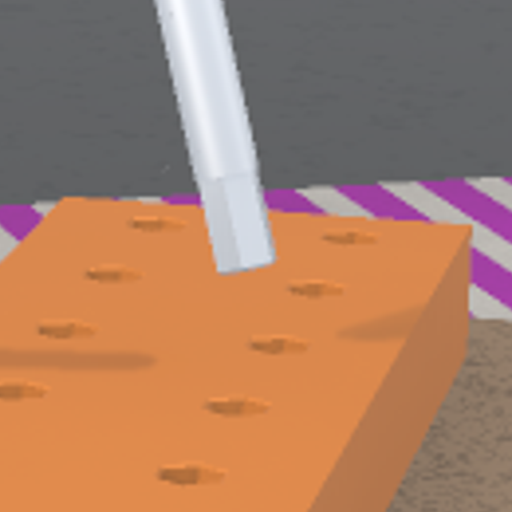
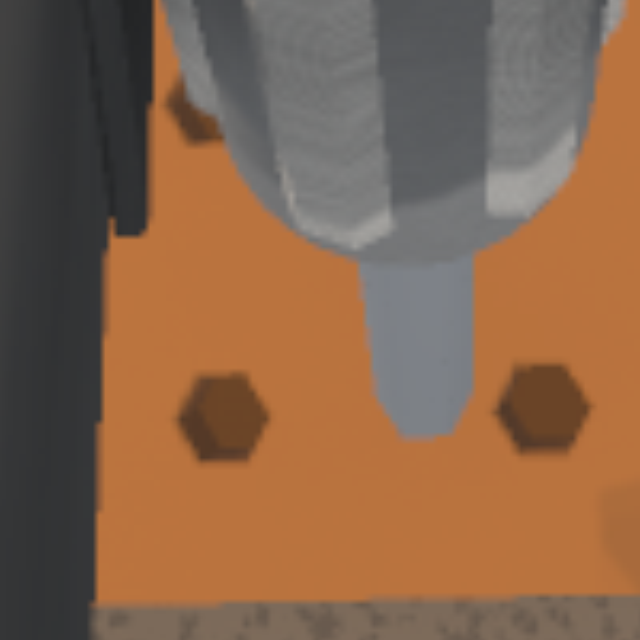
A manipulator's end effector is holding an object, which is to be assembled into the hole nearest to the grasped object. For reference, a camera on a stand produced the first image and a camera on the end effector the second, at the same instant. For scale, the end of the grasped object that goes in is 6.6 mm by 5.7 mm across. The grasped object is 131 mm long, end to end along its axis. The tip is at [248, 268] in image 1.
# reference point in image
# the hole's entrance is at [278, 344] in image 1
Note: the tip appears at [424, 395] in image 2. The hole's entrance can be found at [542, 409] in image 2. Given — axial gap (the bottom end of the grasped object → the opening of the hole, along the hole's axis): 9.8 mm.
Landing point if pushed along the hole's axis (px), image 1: [245, 360]
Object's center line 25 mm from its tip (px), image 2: [419, 320]
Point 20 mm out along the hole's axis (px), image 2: [510, 443]
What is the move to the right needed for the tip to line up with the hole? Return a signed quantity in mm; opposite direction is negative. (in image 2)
7.1
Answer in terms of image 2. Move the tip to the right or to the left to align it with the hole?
Right
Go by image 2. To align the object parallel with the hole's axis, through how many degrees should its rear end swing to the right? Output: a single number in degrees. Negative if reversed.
-7
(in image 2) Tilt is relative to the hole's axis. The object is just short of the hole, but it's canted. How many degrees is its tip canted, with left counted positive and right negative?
+7°
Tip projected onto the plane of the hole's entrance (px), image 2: [443, 381]
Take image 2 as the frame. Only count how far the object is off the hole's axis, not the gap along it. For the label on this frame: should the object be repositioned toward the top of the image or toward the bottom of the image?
Bottom
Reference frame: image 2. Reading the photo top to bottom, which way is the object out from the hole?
Toward the top
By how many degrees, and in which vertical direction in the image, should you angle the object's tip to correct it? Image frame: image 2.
16° up
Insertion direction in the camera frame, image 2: [0.15, 0.17, 0.97]
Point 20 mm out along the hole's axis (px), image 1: [284, 158]
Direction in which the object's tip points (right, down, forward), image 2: [0.02, 0.44, 0.90]
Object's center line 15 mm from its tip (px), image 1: [216, 126]
